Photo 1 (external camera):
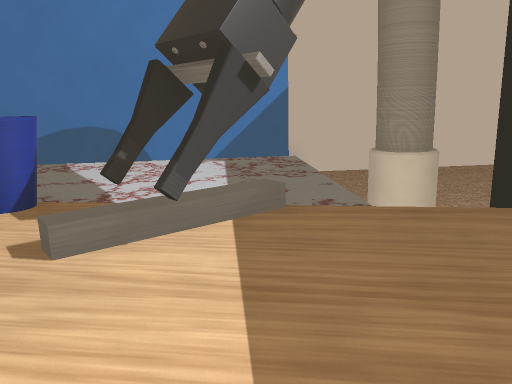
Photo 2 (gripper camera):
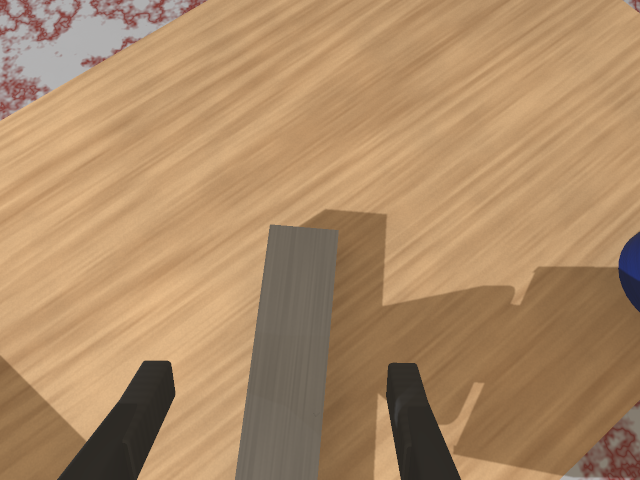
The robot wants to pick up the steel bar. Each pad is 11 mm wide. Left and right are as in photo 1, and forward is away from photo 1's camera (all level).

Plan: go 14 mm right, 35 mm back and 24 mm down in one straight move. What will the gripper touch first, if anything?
The steel bar
